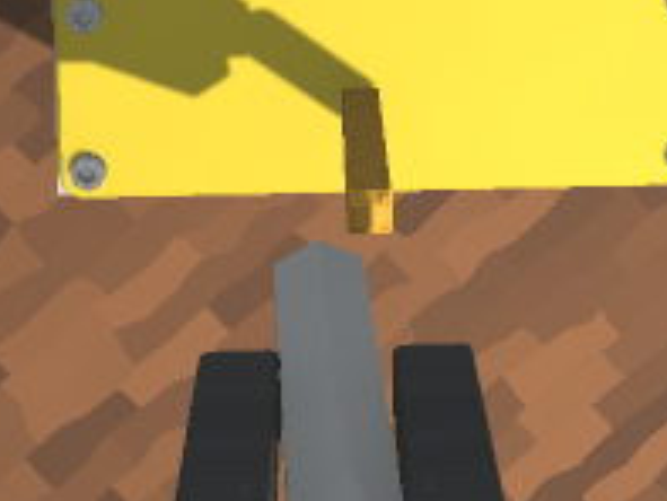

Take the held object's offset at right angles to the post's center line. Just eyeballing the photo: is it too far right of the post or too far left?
It's too far left.
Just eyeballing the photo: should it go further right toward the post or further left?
It should go further right.
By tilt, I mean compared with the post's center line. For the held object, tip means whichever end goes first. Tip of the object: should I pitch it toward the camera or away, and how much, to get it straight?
Away, 12°
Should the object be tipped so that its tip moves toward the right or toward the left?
Its tip should move toward the right.
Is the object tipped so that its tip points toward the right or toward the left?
Its tip points toward the left.
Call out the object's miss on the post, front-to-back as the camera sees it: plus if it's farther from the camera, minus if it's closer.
+6.1 mm
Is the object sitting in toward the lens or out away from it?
out
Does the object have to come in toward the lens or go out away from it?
in
